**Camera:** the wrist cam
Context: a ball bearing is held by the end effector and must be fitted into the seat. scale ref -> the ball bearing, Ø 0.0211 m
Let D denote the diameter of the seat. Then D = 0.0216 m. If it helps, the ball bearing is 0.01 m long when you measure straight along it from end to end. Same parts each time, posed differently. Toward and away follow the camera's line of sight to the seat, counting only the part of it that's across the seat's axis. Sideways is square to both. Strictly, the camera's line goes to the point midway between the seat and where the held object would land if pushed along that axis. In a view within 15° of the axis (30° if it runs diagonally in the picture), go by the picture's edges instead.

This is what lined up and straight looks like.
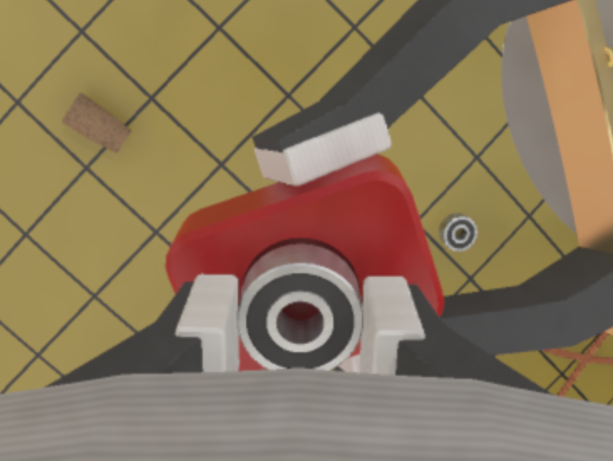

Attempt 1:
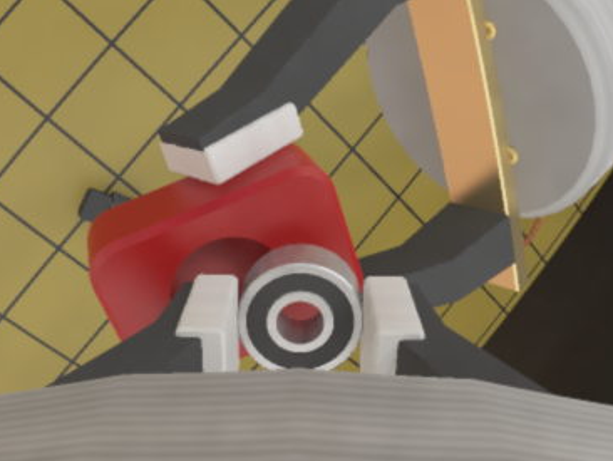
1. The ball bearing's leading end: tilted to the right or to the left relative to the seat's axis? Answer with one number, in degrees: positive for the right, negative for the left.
13

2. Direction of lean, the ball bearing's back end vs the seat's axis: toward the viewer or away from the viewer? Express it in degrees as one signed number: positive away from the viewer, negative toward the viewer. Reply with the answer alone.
-13
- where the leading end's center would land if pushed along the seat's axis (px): x=290, y=283
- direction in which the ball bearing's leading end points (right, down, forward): [0.06, -0.21, 0.98]
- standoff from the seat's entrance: 6 mm

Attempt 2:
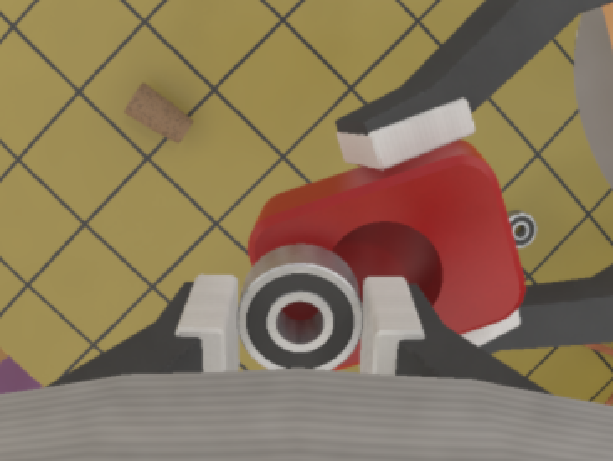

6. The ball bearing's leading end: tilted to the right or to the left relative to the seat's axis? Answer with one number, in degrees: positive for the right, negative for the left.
-4

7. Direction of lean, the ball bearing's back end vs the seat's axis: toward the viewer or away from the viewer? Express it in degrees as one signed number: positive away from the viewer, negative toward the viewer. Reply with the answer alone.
0
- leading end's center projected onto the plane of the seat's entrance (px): x=302, y=292
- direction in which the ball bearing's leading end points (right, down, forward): [0.06, -0.21, 0.98]
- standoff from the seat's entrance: 3 mm

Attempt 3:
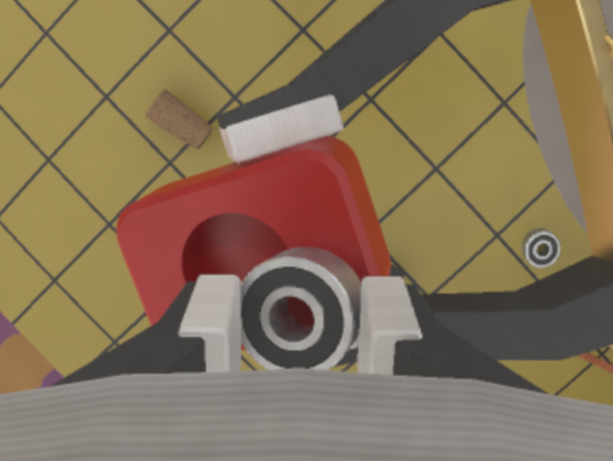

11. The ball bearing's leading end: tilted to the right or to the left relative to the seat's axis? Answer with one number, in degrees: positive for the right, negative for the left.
6

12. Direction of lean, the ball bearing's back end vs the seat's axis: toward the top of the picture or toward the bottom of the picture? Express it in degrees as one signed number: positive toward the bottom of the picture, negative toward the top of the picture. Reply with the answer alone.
-7
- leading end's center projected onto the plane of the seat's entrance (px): x=310, y=301
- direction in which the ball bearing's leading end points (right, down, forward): [0.36, -0.05, 0.93]
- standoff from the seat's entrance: 2 mm

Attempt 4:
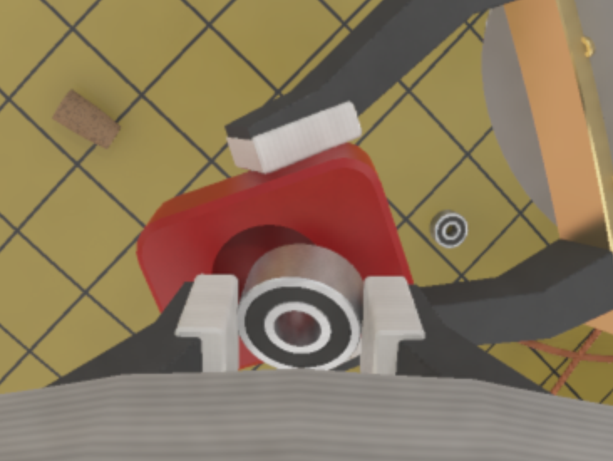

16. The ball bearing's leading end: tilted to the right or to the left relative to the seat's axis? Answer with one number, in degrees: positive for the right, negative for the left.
7

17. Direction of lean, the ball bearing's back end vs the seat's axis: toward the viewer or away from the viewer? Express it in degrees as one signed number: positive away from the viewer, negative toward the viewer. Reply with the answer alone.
16
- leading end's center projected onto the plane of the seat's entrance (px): x=305, y=283
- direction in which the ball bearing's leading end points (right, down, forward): [0.20, -0.45, 0.87]
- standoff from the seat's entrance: 4 mm

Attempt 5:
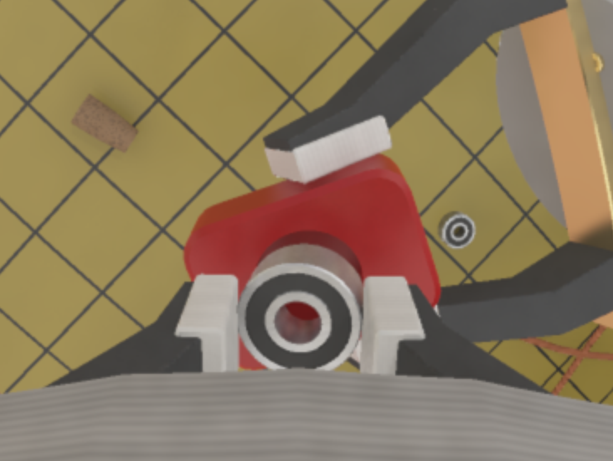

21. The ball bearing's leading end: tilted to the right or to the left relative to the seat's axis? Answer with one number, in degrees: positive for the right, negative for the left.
8
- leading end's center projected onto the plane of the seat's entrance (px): x=306, y=271
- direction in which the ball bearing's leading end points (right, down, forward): [0.20, -0.21, 0.96]
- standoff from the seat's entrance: 14 mm
